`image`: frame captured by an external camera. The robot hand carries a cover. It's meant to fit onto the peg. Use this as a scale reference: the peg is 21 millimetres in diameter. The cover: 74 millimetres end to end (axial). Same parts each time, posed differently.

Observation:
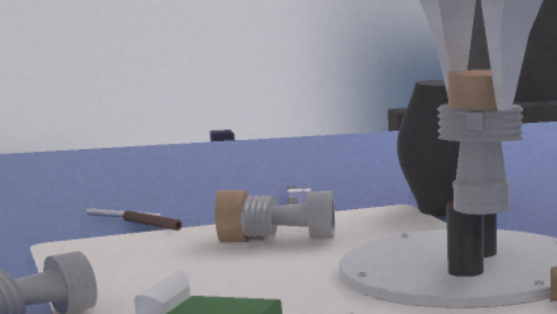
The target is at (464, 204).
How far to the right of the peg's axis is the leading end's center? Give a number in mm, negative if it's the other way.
9.5
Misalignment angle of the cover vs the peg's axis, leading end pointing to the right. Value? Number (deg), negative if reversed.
0
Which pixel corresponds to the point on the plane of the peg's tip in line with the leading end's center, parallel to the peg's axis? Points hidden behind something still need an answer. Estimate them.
(481, 208)

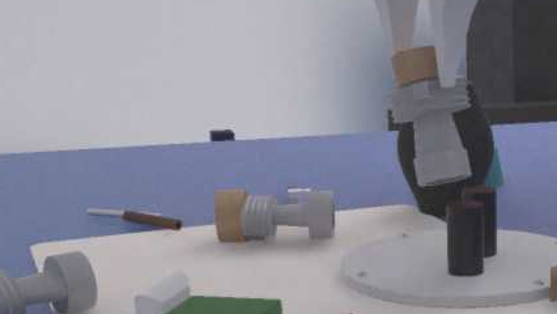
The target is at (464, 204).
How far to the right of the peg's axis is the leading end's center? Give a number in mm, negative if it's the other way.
-11.1
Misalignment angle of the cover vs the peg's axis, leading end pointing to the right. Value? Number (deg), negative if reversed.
10
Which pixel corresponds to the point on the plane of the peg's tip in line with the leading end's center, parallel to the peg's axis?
(445, 198)

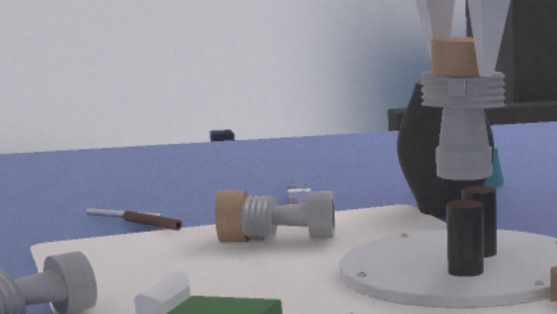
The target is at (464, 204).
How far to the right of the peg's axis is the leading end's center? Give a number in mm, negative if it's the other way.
0.0
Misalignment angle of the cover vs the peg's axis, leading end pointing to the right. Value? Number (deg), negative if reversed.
0
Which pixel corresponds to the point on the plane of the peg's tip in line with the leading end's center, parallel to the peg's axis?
(464, 204)

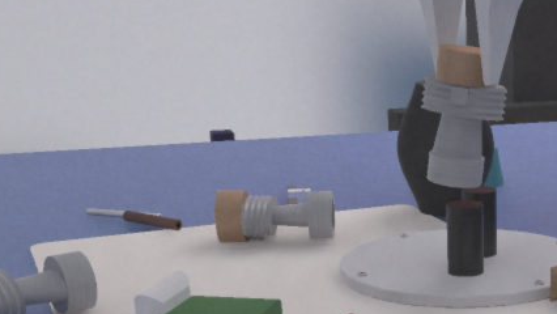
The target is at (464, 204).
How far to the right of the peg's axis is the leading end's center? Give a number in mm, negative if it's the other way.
-5.8
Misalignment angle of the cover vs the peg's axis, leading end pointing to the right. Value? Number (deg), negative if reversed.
-8
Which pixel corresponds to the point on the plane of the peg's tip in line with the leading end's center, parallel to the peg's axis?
(454, 201)
